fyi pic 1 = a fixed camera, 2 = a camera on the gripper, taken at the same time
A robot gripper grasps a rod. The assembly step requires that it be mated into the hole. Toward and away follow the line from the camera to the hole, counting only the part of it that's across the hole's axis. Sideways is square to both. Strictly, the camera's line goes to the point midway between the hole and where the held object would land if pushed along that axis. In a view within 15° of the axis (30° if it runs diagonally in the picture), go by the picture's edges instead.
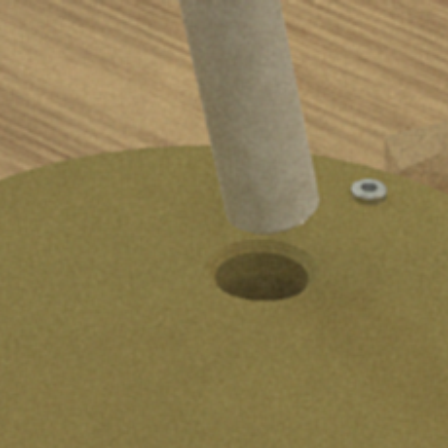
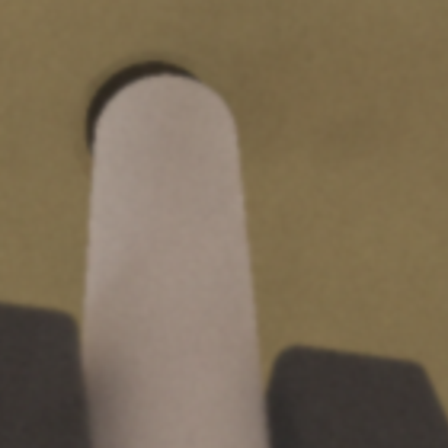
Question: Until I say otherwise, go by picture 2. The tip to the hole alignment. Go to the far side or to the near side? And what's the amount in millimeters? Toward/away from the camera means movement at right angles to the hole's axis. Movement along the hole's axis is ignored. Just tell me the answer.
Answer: Far side, 1.4 mm
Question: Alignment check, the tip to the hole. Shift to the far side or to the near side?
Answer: Far side
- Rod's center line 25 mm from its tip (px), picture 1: (238, 42)
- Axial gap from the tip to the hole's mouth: 8.0 mm
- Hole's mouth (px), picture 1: (261, 269)
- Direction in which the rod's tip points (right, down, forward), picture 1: [0.15, 0.73, 0.66]
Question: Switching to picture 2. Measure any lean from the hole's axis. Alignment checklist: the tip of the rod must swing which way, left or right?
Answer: left
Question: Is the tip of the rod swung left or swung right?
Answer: It's swung right.
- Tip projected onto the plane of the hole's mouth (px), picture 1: (272, 266)
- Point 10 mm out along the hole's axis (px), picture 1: (263, 203)
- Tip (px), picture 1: (274, 214)
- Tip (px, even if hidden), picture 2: (165, 134)
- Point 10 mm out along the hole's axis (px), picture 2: (166, 158)
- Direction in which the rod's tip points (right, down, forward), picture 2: [0.09, -0.51, 0.86]
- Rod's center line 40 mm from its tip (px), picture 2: (170, 379)
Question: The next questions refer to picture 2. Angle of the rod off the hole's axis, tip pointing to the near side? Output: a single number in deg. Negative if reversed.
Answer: 6
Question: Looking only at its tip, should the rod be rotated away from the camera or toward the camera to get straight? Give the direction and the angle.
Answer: Away from the camera, 6°
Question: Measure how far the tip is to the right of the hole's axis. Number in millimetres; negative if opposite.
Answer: 0.8
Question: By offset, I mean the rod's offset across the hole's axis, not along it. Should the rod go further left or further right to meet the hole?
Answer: left
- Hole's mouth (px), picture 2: (152, 130)
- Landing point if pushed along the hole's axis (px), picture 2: (154, 112)
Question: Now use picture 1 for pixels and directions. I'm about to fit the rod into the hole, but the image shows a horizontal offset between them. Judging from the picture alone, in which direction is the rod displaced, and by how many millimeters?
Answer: Right, 1.4 mm.
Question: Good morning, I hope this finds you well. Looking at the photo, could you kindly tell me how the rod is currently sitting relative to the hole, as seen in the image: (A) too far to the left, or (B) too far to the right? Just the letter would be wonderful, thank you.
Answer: B
